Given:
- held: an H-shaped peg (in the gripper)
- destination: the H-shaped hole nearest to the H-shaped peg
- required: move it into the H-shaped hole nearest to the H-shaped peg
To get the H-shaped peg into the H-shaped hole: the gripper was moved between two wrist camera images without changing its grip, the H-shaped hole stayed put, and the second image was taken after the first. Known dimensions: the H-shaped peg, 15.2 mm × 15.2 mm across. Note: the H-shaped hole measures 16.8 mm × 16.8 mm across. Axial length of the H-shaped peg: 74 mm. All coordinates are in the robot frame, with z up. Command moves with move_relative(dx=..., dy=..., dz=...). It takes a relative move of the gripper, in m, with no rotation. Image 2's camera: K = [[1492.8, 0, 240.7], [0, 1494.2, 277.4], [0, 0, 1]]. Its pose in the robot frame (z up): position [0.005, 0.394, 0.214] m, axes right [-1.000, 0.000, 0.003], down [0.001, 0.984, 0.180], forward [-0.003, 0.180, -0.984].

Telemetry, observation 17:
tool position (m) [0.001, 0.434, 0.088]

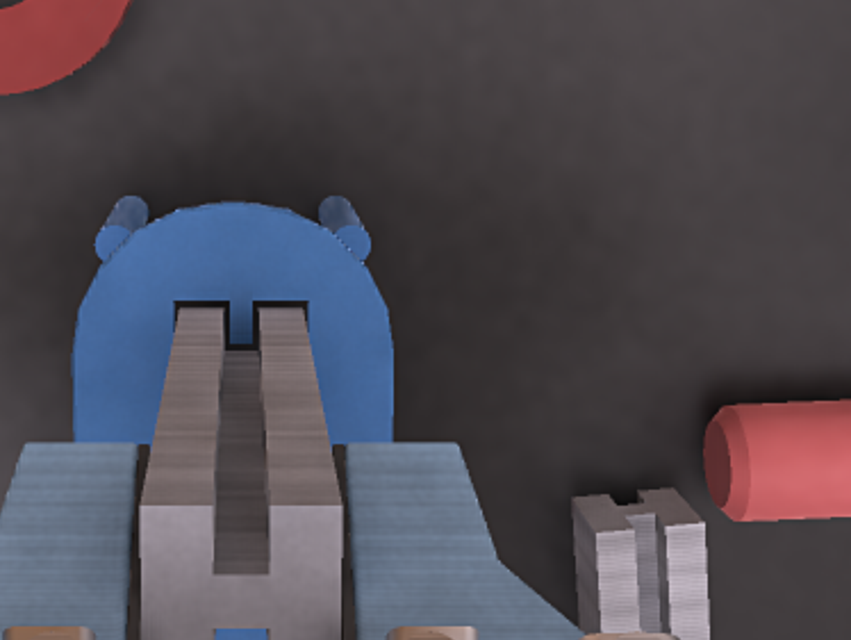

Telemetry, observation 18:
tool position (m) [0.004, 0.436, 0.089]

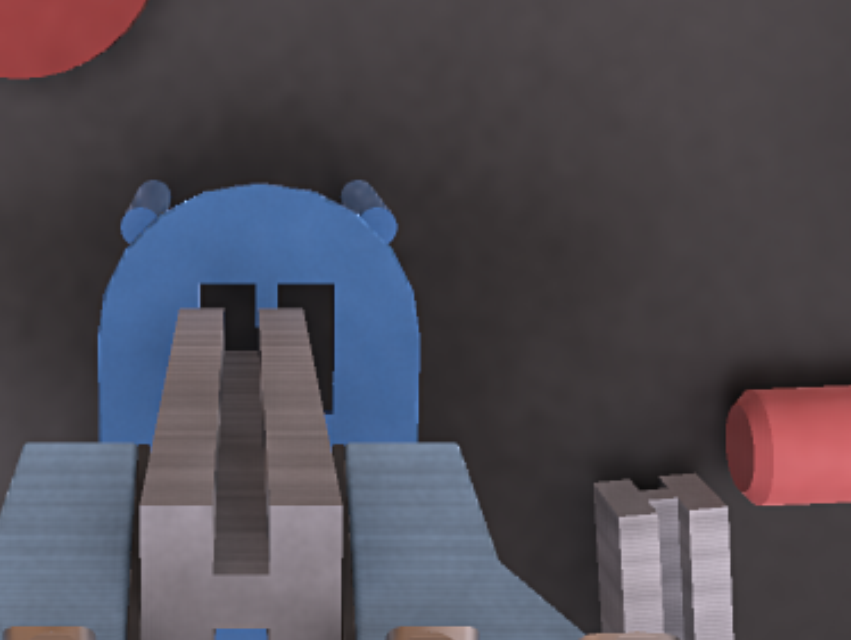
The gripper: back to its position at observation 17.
move_relative(dx=-0.003, dy=-0.002, dz=-0.001)

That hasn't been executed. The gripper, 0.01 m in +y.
move_relative(dx=0.000, dy=0.010, dz=0.000)
